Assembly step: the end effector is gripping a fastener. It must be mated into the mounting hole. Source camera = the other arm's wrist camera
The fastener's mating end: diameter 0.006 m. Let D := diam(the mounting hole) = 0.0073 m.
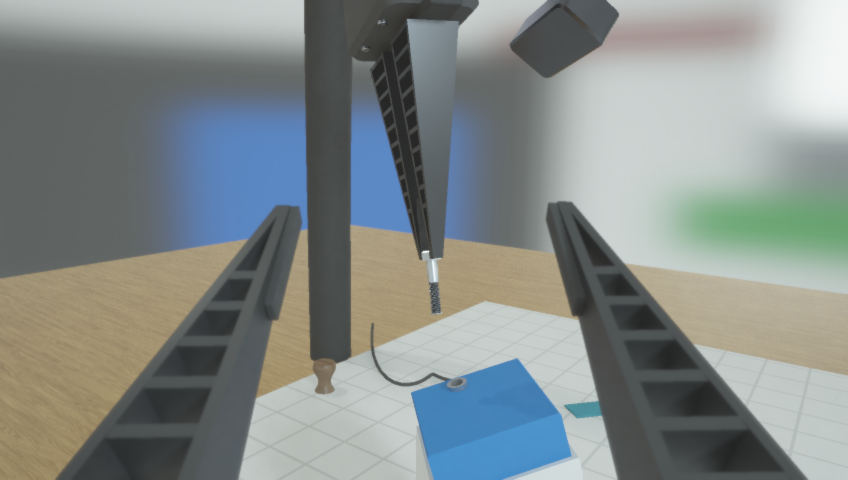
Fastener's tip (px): (436, 313)
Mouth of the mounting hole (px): (456, 382)
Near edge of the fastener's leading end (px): (437, 314)
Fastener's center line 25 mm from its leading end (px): (431, 266)
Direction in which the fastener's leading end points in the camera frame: [0.10, 0.99, -0.03]
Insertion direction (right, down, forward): [0.27, 0.94, 0.21]
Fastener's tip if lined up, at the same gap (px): (437, 313)
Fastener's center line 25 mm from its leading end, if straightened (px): (423, 269)
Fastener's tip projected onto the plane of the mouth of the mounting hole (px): (456, 382)
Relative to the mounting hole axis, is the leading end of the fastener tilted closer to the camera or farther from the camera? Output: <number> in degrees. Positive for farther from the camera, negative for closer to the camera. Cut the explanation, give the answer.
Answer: -14
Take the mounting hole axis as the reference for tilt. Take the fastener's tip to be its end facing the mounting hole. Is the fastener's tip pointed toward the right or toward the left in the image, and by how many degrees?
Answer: Toward the left, 10°
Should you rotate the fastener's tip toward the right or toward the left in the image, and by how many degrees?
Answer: Toward the right, 10°
